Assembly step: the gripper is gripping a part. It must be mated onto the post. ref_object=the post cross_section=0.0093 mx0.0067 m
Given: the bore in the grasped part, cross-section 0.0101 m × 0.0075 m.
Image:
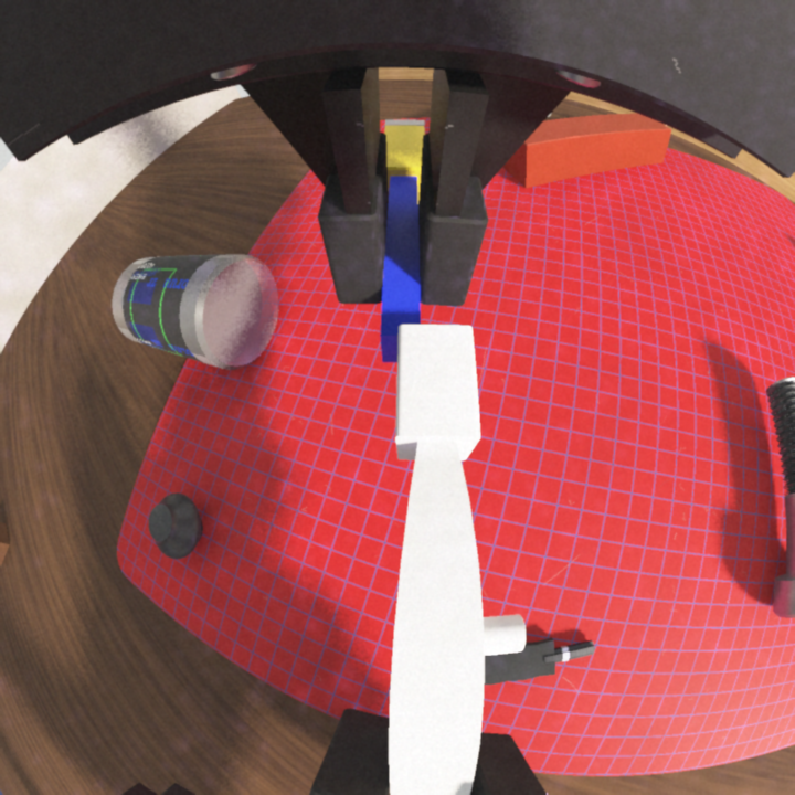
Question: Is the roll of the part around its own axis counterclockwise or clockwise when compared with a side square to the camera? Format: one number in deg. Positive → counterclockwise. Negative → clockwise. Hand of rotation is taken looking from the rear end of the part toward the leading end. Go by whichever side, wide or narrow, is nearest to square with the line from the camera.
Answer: -4.4
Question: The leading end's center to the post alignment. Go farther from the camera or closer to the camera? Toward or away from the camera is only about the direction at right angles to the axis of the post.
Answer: farther
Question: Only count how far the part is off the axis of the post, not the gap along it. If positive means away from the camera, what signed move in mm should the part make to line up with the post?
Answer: +3.6 mm
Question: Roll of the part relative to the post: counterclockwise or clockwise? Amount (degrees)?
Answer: 1.1° counterclockwise
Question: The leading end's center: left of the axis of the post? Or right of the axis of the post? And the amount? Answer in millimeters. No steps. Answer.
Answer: 5.6 mm right
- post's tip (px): [400, 350]
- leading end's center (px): [433, 346]
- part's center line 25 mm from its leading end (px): [435, 501]
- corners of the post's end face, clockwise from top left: [380, 335], [420, 336], [418, 363], [382, 362]
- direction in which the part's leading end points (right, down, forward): [0.02, -0.92, 0.39]
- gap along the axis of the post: 1.5 mm
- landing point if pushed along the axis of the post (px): [432, 339]
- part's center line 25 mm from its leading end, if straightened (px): [435, 501]
